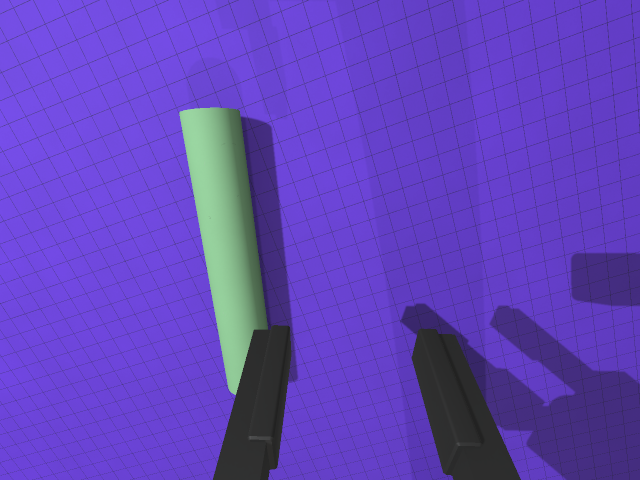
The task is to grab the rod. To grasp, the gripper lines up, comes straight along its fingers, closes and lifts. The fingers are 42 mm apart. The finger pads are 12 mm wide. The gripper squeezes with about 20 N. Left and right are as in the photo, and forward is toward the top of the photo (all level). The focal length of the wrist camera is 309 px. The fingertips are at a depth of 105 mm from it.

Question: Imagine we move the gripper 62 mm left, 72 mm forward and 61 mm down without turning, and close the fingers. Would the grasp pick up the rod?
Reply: No.
